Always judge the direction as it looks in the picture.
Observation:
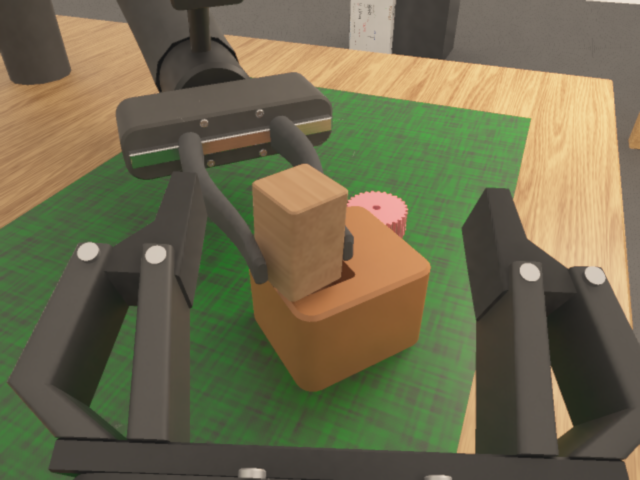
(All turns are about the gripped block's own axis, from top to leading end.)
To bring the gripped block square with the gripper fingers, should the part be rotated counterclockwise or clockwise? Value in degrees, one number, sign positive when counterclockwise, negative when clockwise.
-18
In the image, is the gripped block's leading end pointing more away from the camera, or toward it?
away
